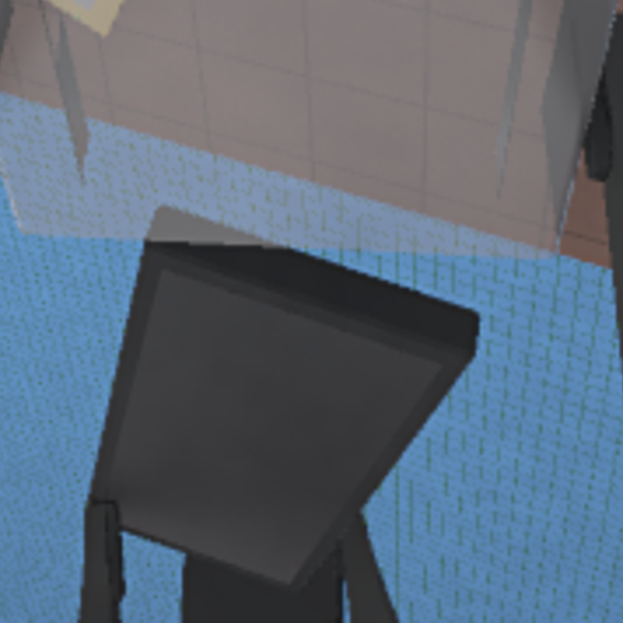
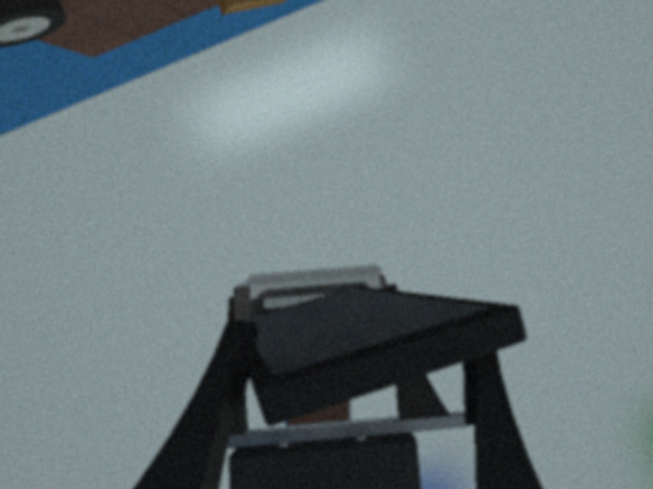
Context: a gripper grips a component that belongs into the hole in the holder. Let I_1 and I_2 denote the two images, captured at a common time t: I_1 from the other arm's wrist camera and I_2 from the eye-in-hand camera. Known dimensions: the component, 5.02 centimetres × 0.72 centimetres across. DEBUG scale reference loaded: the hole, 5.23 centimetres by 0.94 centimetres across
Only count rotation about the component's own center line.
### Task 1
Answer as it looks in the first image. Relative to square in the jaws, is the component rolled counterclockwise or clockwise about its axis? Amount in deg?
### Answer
18° clockwise

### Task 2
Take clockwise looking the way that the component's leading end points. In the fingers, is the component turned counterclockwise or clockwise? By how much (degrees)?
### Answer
18° counterclockwise

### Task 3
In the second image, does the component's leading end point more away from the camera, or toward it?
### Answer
Away

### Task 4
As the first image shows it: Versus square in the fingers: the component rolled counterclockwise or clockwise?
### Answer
Clockwise

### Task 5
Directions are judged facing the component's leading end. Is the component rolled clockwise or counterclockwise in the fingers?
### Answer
Clockwise
